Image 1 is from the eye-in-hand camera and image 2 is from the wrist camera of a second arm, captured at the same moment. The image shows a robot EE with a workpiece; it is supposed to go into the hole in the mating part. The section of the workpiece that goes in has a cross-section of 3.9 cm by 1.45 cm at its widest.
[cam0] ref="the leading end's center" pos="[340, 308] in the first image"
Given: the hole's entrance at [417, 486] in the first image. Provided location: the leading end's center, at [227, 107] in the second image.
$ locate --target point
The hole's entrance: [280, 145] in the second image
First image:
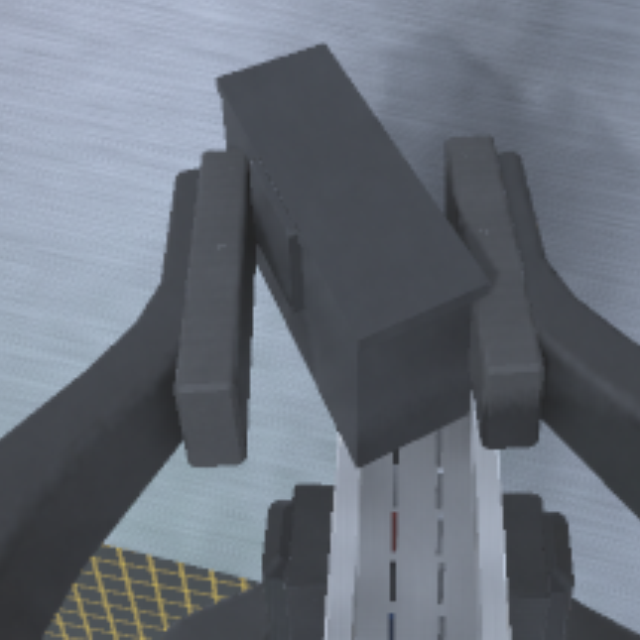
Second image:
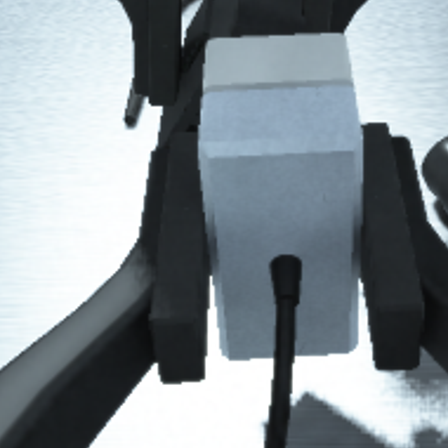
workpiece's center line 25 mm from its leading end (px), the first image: [339, 175]
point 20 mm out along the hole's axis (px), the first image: [419, 394]
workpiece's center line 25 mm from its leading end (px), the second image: [232, 27]
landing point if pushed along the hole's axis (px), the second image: [224, 192]
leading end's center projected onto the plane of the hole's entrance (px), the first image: [345, 409]
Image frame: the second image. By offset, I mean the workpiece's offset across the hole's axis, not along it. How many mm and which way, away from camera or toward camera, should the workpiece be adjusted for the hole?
10.8 mm toward the camera.
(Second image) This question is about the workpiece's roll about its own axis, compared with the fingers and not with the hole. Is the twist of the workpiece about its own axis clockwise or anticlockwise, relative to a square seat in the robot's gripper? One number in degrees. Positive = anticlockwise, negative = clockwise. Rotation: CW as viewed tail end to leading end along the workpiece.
23.4
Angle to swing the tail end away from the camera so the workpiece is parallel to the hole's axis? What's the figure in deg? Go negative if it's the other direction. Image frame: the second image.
2.2
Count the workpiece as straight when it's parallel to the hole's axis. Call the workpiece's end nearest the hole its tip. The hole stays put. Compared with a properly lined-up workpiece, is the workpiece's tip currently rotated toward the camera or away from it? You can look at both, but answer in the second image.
The tip is rotated 2.2° away from the camera.
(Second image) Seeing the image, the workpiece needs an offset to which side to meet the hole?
The right
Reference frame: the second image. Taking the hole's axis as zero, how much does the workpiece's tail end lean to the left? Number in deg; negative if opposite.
-1.1
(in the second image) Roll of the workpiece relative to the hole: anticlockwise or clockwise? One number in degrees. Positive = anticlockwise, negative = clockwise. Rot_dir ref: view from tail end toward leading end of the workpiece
29.0
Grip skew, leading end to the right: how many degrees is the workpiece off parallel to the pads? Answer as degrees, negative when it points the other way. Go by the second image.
-1.8
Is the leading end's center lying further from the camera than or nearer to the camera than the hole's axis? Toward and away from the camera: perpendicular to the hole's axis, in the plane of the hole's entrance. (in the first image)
further
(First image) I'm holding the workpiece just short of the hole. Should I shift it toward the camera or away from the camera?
I should shift it toward the camera.
